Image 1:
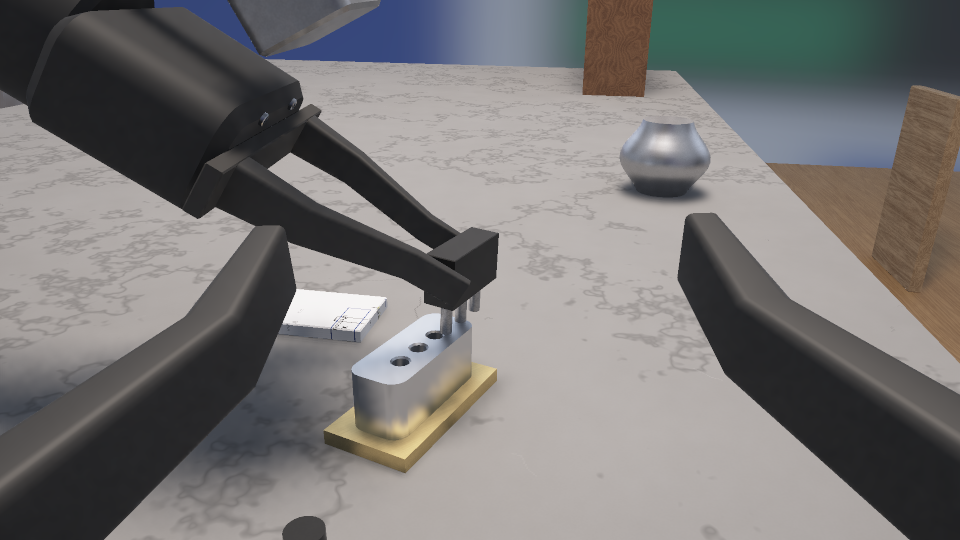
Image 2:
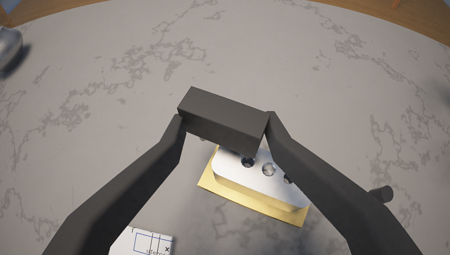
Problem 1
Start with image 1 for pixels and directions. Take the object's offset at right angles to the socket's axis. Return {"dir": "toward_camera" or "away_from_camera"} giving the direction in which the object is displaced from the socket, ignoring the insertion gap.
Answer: {"dir": "away_from_camera"}
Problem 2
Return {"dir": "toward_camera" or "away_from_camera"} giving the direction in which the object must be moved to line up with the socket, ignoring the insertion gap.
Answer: {"dir": "toward_camera"}
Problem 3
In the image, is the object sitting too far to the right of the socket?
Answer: Yes
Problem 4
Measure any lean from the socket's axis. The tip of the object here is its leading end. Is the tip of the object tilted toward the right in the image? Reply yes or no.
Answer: no
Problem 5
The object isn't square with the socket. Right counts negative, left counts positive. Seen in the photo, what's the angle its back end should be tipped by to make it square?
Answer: 2.1°
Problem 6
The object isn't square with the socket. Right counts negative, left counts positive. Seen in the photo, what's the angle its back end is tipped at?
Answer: -2.1°
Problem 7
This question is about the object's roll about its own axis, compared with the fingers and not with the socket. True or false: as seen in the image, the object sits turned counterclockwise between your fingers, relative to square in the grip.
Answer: False
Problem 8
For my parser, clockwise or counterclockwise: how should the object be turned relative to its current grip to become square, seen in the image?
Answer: counterclockwise
